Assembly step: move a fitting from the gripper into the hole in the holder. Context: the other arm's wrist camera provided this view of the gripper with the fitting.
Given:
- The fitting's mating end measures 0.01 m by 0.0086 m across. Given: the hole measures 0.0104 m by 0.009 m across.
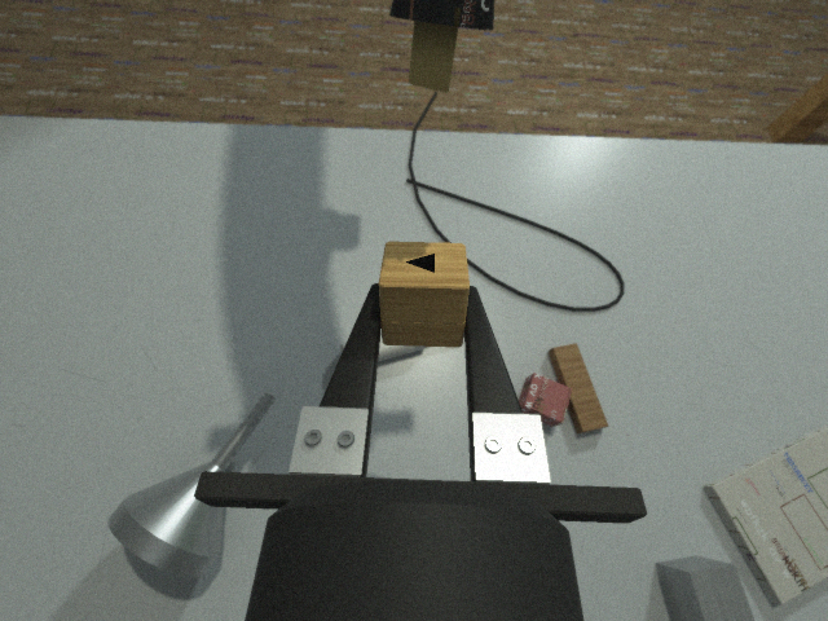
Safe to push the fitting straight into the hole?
Not yet. Swing the fitting's tail end 6 deg to the left, pivoting on its tip. Turn it 4 deg clockwise, as seen from its tail end. Shift the fitting 0.8 mm to the left and 1.6 mm nearer to the camera. Then push it straight in.
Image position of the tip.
(433, 87)
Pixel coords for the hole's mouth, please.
(424, 262)
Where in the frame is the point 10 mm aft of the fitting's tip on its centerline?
(440, 34)
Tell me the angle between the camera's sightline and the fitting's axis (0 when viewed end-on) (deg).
79 deg
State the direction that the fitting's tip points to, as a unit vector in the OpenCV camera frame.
[-0.11, 0.76, 0.64]
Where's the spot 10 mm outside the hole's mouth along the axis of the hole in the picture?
(425, 233)
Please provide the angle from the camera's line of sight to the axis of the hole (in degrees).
56 deg
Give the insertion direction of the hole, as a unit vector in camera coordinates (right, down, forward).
[-0.01, 0.76, 0.65]
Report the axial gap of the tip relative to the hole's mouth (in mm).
46.6 mm
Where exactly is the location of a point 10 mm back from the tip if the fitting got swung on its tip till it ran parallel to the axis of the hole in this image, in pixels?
(435, 34)
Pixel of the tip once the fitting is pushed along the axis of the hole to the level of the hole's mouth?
(427, 259)
